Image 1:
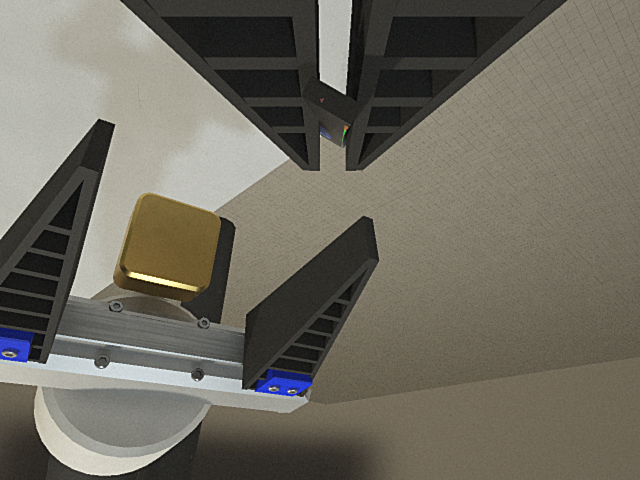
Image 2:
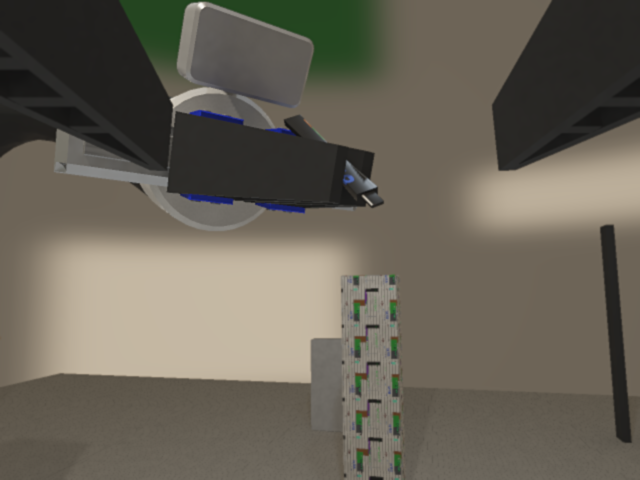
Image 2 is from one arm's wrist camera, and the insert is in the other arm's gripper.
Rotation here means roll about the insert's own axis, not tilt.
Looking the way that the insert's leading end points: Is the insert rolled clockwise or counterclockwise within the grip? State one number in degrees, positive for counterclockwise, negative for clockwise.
-29
